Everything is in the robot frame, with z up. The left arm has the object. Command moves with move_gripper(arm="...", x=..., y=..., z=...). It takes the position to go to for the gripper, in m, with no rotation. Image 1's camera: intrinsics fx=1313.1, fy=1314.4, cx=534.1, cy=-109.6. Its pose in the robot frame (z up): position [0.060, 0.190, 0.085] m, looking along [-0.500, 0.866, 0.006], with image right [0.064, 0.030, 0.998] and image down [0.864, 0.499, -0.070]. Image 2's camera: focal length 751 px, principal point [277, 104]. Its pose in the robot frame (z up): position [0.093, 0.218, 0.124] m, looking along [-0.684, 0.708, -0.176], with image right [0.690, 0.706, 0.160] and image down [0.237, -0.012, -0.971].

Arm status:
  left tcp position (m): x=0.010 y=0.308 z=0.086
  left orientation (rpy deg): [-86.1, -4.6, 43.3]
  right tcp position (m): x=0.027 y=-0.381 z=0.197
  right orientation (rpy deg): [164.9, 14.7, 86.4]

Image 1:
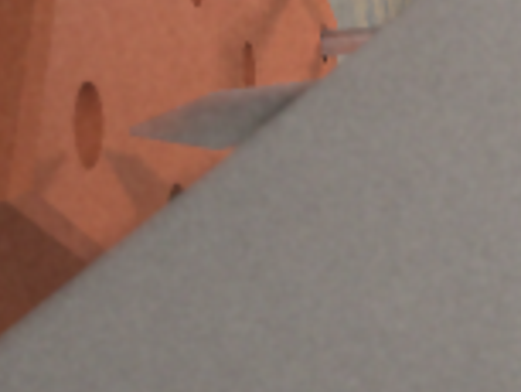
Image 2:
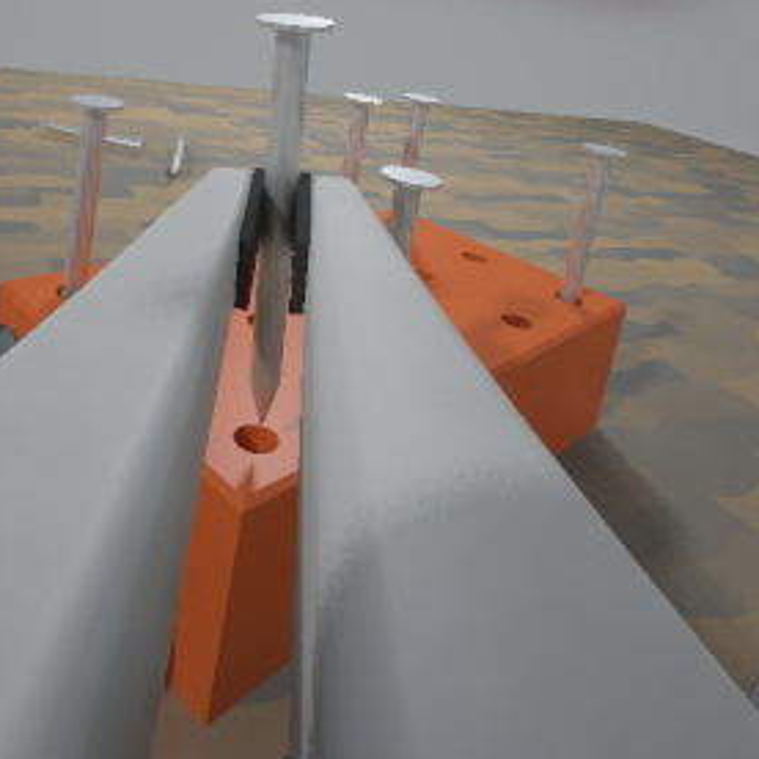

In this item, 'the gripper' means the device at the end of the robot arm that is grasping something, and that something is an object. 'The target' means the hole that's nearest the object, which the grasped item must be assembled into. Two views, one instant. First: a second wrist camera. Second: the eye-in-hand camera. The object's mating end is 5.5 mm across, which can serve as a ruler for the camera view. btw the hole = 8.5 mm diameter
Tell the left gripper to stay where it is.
move_gripper(arm="left", x=0.010, y=0.308, z=0.086)

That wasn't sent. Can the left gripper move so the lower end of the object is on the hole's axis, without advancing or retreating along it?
move_gripper(arm="left", x=0.009, y=0.309, z=0.086)
